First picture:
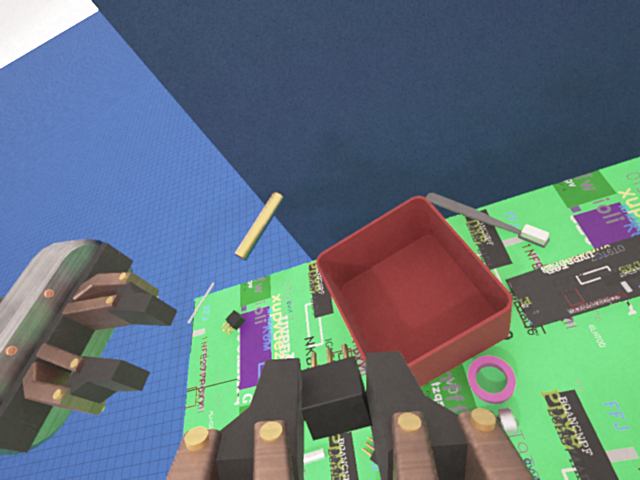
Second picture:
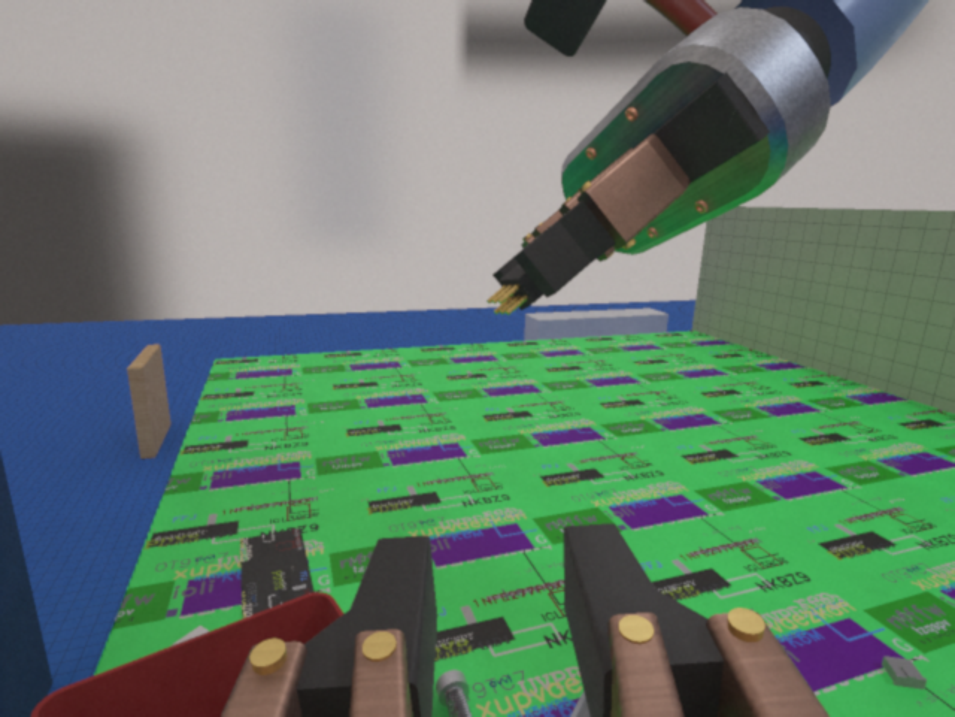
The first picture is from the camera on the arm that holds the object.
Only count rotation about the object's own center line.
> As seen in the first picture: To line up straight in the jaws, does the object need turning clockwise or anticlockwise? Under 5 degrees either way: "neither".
Clockwise
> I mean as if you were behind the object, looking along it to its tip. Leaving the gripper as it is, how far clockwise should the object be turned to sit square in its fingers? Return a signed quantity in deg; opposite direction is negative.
13.4
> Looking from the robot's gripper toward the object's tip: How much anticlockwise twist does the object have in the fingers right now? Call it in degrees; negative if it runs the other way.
13.4
